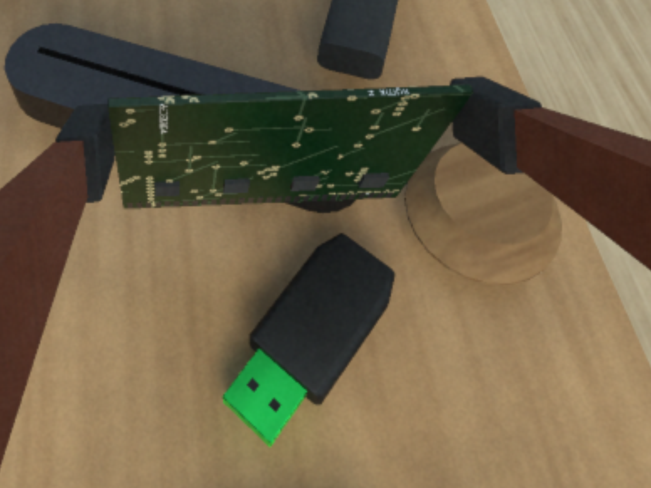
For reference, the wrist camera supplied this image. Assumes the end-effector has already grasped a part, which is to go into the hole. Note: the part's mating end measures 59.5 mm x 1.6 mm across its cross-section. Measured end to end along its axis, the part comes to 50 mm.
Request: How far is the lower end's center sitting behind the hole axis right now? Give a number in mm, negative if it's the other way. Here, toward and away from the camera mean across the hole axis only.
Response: -36.3
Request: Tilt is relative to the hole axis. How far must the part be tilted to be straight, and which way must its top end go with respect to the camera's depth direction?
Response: 6 degrees, top end away from the camera
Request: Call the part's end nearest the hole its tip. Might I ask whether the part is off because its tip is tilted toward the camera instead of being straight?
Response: No
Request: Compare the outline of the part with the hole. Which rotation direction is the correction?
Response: Clockwise
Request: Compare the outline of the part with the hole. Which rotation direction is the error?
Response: Counterclockwise
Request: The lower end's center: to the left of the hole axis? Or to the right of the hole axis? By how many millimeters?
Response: Right, 25.1 mm
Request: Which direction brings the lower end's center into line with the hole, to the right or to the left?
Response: Left
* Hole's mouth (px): [140, 79]
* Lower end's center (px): [259, 200]
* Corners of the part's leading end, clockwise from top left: [127, 201], [389, 191], [391, 198], [127, 209]
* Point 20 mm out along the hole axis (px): [131, 31]
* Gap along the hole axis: 2.4 mm
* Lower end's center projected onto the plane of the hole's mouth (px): [259, 204]
